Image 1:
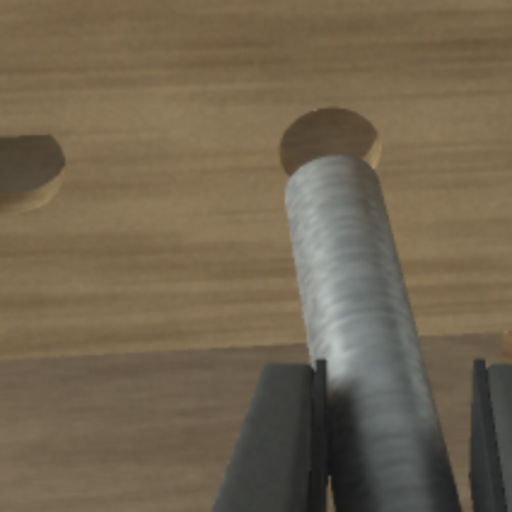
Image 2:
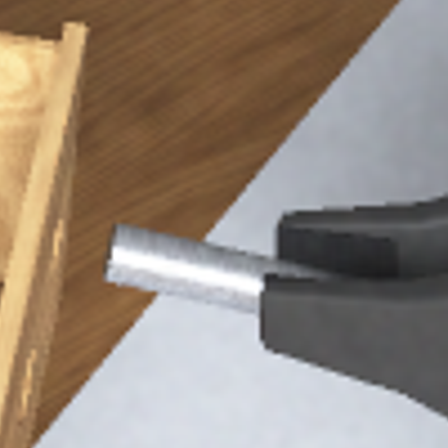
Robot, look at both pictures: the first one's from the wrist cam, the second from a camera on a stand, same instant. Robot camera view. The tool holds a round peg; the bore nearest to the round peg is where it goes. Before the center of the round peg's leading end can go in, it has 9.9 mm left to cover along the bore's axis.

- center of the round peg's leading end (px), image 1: [332, 190]
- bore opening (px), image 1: [330, 150]
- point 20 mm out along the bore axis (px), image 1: [342, 261]
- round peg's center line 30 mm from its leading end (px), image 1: [379, 420]
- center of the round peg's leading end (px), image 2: [109, 251]
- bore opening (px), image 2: [56, 247]
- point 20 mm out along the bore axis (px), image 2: [162, 266]
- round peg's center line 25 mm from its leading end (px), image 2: [241, 281]
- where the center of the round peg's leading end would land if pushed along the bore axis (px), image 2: [56, 242]
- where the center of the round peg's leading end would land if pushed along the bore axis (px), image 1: [327, 139]
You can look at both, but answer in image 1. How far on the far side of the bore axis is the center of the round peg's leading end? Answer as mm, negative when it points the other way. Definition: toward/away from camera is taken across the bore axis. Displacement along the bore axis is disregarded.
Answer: -2
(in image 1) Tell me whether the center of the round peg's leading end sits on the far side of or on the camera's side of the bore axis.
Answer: camera's side
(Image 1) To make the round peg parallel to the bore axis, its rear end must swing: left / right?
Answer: left
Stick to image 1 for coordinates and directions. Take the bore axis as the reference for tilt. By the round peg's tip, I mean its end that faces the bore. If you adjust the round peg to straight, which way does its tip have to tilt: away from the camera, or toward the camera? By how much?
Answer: Away from the camera, 8 degrees
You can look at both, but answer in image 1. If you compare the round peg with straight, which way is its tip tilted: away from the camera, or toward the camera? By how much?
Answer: Toward the camera, 8 degrees
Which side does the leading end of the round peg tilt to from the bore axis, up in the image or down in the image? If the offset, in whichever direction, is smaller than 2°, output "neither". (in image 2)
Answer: up
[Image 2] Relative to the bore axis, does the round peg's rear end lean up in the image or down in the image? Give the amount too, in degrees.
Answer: down, 3°
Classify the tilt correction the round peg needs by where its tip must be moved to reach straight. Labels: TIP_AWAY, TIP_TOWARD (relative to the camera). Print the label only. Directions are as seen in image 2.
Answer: TIP_AWAY
